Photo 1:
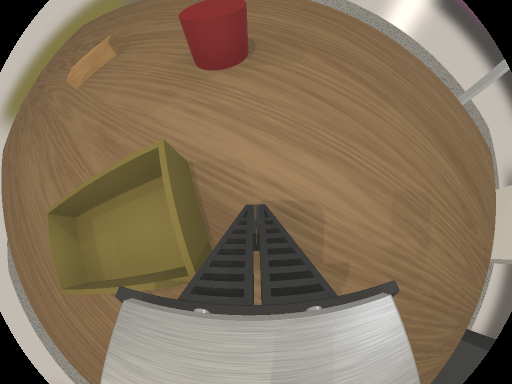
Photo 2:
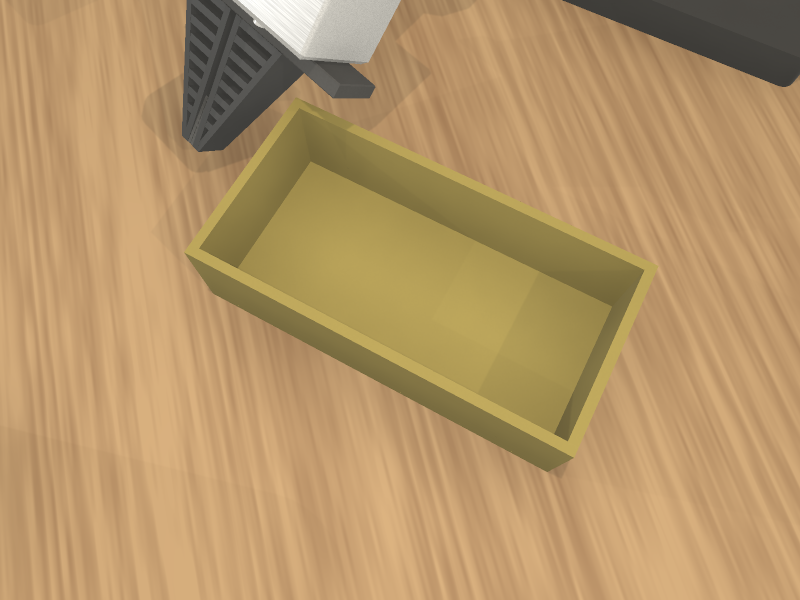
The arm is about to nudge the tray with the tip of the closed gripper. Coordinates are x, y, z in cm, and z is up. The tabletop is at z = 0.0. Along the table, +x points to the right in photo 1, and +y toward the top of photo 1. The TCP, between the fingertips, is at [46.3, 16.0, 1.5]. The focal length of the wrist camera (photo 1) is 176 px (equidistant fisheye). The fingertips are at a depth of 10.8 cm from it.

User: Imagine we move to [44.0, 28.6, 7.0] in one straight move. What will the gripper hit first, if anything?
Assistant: Nothing

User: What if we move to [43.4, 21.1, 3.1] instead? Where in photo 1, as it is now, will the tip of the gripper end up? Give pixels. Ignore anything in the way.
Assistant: [208, 128]
